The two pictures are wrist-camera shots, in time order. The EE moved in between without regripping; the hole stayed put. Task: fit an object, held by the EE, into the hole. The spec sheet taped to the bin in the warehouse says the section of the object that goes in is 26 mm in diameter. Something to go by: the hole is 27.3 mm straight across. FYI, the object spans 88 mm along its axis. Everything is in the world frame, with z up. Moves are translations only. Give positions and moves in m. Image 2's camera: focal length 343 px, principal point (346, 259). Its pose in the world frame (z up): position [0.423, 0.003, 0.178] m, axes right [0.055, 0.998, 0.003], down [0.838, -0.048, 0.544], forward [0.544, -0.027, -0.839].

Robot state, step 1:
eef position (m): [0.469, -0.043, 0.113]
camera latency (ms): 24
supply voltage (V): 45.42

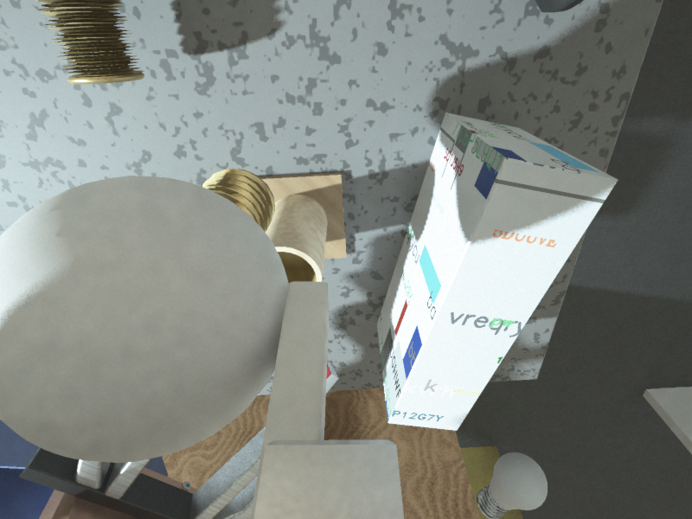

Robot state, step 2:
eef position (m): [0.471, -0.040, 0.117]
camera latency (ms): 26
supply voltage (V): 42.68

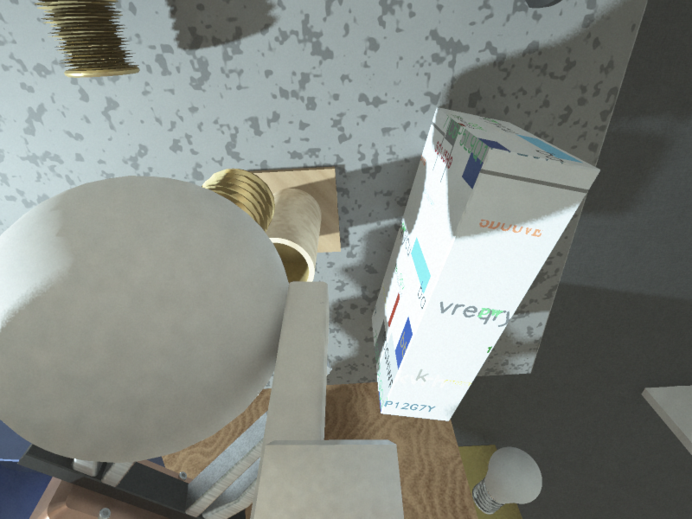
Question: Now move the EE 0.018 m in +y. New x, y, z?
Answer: [0.471, -0.022, 0.117]
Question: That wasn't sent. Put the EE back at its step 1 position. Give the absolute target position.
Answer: [0.469, -0.043, 0.113]
